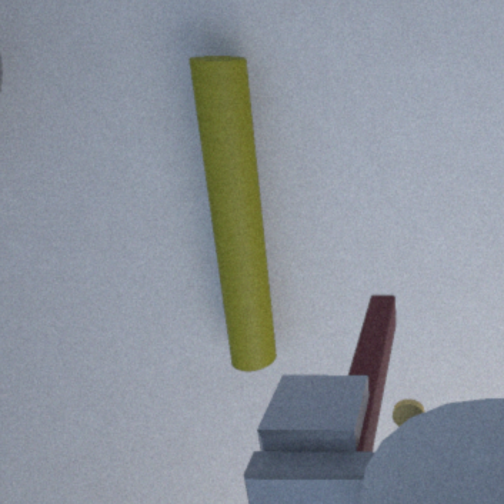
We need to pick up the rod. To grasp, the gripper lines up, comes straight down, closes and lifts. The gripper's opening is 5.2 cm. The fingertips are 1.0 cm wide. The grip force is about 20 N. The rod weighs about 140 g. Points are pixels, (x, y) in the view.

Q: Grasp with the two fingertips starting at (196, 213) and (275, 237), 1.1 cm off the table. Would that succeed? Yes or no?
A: Yes
